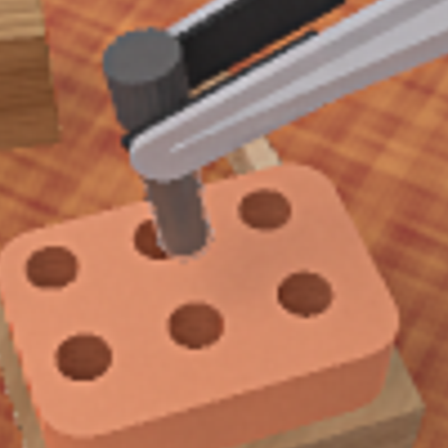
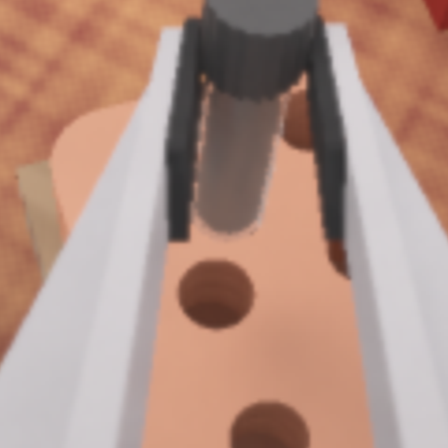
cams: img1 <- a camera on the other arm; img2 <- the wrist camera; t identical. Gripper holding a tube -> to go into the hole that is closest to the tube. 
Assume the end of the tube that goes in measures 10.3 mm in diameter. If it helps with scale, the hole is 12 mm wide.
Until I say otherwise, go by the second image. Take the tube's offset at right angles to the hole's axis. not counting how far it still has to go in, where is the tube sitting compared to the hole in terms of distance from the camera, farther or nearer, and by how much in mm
farther, 1.4 mm
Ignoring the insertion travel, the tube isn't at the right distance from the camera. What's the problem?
It's too far from the camera.
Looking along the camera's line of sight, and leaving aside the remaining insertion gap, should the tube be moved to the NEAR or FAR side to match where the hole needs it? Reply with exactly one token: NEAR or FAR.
NEAR
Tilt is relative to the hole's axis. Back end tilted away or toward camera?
away
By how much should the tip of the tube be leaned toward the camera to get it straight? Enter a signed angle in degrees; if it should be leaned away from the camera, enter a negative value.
-8.7°
